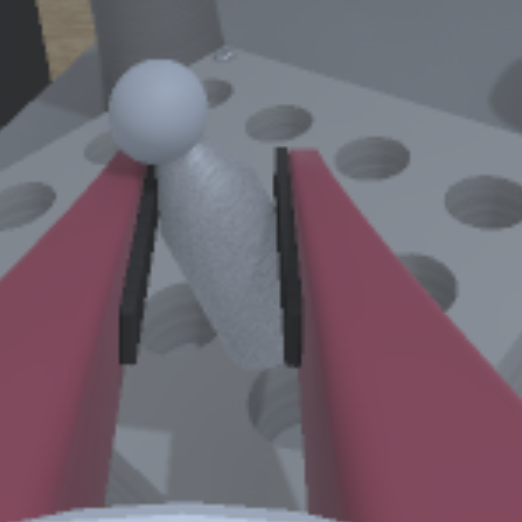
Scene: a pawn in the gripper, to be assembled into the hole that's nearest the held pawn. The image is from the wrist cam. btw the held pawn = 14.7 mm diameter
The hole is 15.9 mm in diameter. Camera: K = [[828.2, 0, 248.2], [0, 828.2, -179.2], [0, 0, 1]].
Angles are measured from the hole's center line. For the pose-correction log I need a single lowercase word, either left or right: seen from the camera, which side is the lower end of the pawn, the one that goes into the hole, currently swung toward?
right
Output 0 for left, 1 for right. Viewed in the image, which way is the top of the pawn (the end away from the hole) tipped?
0
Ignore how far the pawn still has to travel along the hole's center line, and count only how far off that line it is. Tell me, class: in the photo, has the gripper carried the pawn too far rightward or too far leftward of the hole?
It has carried it too far leftward.
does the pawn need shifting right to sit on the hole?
yes
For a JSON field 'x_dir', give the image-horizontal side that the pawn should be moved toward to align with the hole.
right
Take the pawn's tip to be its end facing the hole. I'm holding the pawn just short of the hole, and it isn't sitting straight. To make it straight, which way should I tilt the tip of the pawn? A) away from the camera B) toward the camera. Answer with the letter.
A
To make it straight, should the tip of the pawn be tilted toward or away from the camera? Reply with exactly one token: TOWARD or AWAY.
AWAY
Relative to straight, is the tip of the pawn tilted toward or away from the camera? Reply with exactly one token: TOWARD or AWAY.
TOWARD
